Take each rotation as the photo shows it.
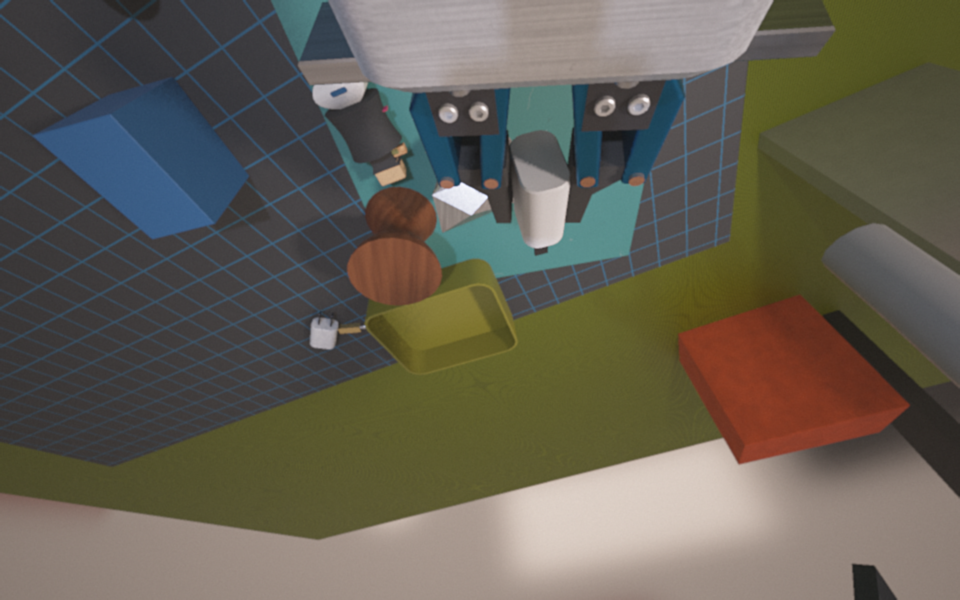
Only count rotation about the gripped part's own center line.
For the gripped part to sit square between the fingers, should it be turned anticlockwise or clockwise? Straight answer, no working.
clockwise
